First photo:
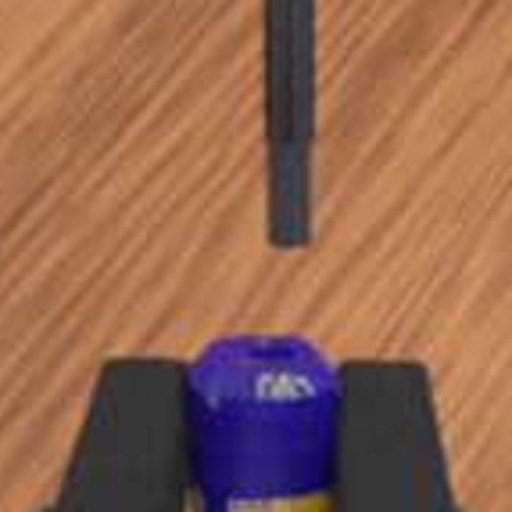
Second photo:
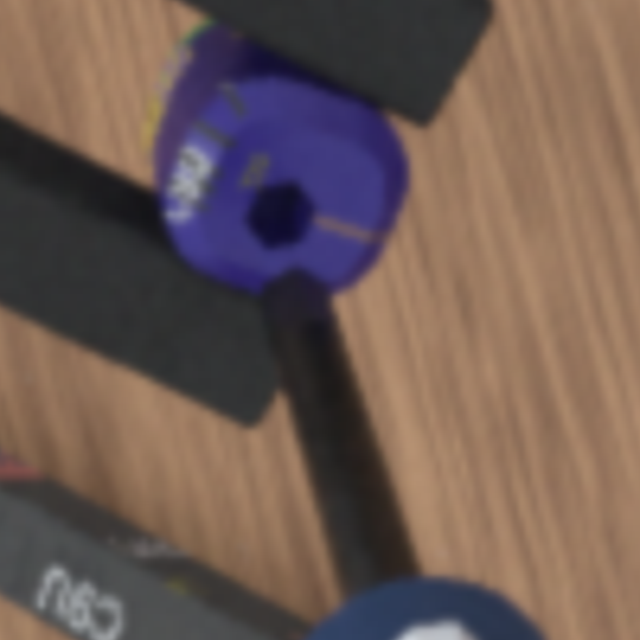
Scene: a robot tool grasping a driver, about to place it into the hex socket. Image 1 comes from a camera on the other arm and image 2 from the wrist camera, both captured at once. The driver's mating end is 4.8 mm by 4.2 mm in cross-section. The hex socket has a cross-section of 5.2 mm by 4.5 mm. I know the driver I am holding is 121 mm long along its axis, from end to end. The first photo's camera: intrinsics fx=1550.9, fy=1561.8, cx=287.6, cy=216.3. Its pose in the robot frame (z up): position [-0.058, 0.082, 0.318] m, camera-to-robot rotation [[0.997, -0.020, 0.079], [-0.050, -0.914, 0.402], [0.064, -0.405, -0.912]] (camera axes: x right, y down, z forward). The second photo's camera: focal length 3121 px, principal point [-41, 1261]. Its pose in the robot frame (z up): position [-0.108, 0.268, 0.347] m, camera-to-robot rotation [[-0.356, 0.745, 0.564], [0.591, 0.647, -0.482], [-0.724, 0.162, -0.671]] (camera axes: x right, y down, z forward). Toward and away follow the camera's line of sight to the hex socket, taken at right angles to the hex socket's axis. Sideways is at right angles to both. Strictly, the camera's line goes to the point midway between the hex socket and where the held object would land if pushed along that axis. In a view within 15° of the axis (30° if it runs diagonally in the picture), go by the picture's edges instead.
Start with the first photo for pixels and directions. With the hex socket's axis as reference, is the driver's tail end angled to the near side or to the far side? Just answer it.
Near side
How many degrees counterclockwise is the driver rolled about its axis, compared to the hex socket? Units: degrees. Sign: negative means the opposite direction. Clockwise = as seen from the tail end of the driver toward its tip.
20
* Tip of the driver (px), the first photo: [289, 242]
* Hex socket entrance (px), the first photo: [272, 353]
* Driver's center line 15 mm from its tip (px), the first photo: [289, 87]
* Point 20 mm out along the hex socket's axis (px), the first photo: [271, 149]
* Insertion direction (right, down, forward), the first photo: [0.00, 0.98, 0.20]
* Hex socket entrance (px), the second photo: [280, 215]
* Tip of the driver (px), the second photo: [293, 298]
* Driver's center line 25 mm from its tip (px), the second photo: [340, 450]
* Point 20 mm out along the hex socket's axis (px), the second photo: [324, 327]
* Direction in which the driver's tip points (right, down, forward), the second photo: [-0.03, -0.61, 0.79]
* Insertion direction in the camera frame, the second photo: [-0.06, -0.62, 0.78]
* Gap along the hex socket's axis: 11 mm
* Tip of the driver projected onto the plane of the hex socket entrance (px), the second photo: [270, 238]
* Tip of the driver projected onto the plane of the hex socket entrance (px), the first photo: [290, 352]
